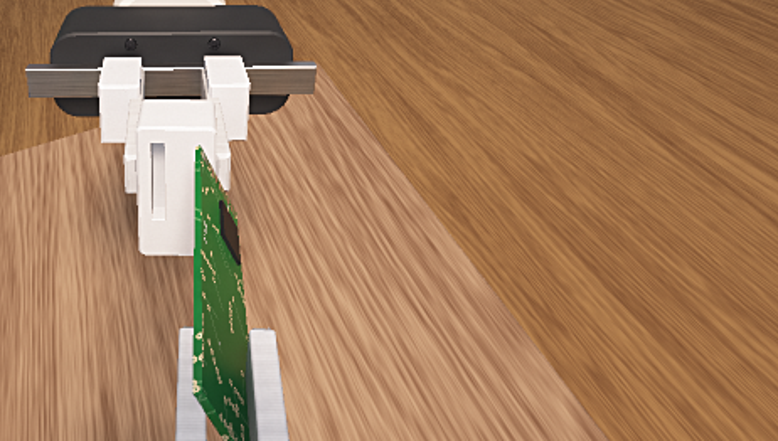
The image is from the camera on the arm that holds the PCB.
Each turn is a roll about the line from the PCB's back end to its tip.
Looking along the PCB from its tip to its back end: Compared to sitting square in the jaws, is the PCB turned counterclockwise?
no
